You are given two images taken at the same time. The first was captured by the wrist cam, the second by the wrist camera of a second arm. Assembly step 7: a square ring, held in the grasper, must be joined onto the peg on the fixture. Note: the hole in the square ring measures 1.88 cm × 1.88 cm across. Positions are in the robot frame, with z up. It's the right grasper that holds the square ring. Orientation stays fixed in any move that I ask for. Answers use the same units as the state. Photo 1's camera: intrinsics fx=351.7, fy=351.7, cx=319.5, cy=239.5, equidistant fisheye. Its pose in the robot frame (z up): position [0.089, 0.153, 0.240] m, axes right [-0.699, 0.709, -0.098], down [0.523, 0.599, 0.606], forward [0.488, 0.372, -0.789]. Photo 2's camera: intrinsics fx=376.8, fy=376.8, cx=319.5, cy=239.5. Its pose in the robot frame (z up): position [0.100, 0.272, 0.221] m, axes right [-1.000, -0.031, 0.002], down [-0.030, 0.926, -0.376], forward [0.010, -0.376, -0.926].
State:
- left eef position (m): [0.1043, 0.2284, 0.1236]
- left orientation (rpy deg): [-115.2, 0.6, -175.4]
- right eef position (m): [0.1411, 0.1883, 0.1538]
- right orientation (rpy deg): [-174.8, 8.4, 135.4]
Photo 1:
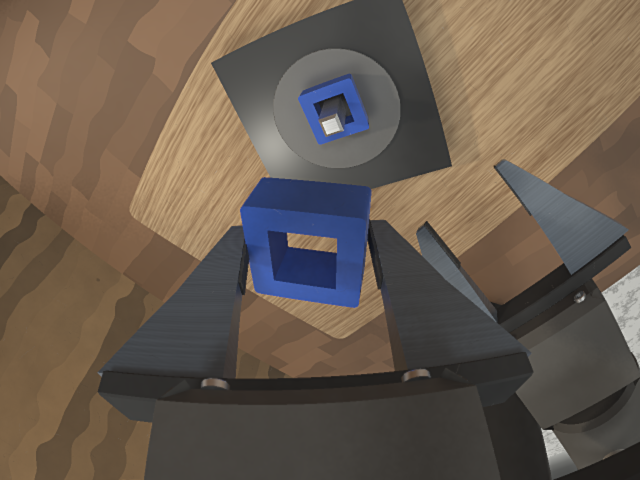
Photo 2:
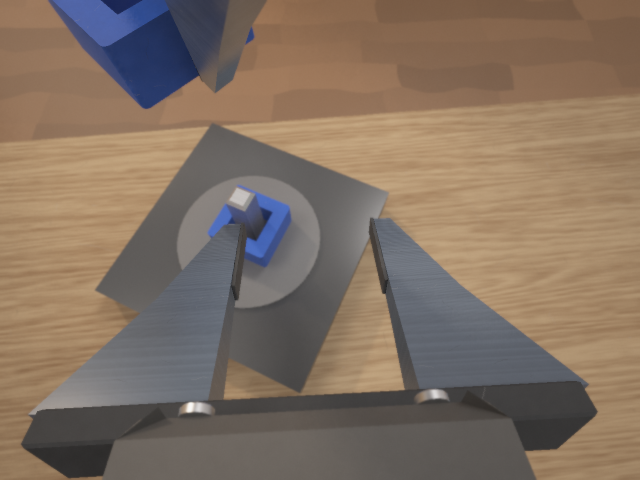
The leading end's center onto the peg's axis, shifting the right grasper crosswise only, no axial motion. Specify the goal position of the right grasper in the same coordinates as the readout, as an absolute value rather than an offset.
[0.1399, 0.1852, 0.1538]
